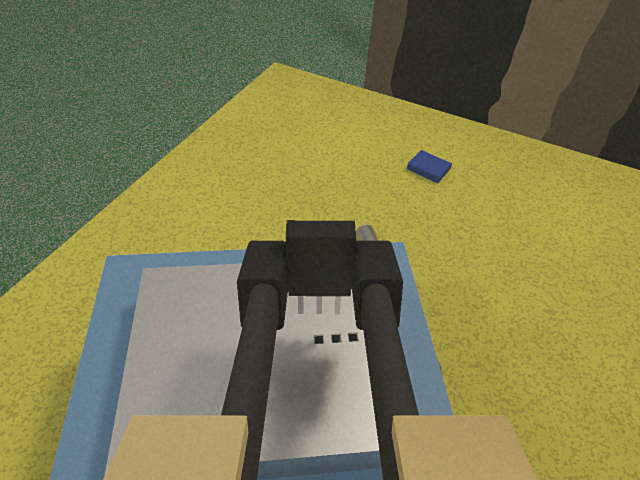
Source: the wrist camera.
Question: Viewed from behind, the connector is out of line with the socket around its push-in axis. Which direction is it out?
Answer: Clockwise

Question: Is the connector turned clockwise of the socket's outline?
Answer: Yes.

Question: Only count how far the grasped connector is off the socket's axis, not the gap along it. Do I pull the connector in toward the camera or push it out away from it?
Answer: Pull it in toward the camera, 2.0 mm.

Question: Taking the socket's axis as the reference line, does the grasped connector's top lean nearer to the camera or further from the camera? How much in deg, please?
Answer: Further, 2°

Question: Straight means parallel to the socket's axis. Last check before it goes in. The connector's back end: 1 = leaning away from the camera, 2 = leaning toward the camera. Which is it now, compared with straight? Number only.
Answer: 1

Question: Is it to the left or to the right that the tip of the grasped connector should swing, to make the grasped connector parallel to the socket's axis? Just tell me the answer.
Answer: Left

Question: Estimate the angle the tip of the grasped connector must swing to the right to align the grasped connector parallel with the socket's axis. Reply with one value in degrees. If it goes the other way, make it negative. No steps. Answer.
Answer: -2
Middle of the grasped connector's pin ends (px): [319, 311]
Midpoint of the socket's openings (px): [336, 338]
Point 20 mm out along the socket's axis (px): [341, 299]
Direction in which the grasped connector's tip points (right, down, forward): [-0.01, 0.69, 0.72]
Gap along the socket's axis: 9.9 mm
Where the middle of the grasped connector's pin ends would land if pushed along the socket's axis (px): [317, 330]
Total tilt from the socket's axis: 3°
